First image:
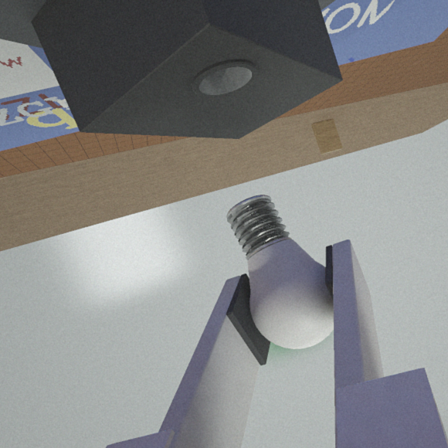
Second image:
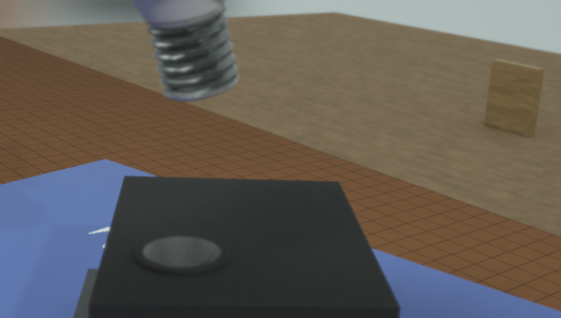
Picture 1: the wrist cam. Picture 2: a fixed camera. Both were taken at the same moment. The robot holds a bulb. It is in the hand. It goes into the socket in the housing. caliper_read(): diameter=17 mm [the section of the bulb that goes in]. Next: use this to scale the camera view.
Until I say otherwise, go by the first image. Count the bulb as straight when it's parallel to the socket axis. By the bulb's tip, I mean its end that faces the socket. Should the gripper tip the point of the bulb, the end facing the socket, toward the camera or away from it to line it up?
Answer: Toward the camera
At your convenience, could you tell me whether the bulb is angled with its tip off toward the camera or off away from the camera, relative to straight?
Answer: Away
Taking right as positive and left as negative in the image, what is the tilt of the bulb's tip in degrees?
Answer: -6°
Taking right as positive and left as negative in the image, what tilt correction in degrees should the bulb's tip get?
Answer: 6°
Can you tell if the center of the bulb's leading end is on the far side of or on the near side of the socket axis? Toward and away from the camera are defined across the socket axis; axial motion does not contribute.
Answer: near side
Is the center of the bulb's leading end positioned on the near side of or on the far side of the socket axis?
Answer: near side
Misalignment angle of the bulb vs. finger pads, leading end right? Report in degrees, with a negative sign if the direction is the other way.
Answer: -10
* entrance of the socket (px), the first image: (225, 81)
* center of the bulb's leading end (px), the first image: (248, 207)
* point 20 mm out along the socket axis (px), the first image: (247, 141)
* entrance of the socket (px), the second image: (182, 251)
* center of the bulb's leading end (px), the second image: (201, 86)
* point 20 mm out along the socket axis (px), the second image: (184, 169)
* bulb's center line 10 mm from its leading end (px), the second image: (191, 41)
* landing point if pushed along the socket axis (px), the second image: (195, 265)
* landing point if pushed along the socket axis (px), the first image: (201, 82)
